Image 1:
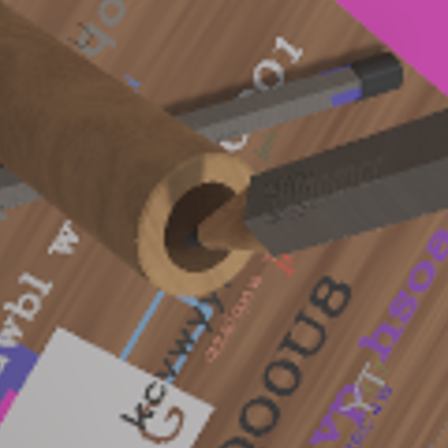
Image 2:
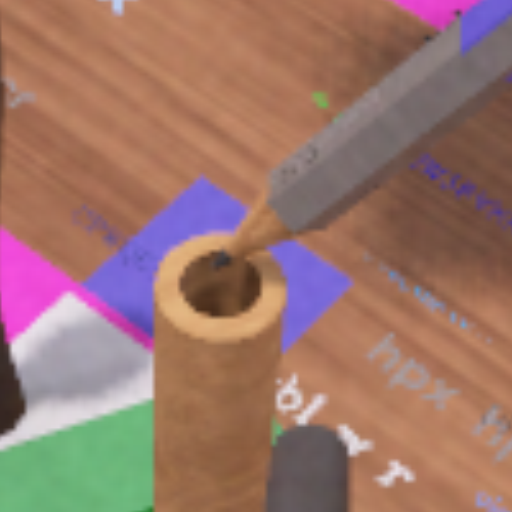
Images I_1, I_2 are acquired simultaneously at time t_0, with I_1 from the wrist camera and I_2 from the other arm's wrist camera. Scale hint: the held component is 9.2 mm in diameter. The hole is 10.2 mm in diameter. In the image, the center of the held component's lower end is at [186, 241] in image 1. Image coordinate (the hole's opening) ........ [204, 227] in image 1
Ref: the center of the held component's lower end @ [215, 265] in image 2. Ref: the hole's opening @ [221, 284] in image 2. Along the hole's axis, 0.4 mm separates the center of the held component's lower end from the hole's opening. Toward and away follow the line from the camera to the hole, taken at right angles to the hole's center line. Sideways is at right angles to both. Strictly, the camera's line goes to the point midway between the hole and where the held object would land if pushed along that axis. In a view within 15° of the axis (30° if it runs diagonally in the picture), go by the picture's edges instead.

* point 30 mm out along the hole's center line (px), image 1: [385, 348]
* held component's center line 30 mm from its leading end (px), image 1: [357, 188]
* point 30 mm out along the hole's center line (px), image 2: [229, 125]
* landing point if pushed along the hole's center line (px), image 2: [215, 267]
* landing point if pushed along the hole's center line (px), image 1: [184, 239]

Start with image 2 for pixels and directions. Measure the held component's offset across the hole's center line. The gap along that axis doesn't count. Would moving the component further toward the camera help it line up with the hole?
Yes

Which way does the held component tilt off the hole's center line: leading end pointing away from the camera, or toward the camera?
away

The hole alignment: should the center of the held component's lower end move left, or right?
right

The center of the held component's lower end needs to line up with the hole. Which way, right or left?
right

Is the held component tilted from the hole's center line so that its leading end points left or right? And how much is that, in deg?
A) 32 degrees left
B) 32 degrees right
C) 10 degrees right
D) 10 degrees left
A

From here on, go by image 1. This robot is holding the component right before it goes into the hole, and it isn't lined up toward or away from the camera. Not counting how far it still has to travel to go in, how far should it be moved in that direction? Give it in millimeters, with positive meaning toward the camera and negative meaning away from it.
-1 mm

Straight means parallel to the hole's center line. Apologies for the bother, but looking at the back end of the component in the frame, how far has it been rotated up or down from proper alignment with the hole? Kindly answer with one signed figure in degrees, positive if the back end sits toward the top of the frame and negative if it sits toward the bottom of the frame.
+26°

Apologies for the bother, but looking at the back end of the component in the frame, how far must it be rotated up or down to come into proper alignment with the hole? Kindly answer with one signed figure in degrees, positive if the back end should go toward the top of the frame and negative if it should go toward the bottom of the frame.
-26°
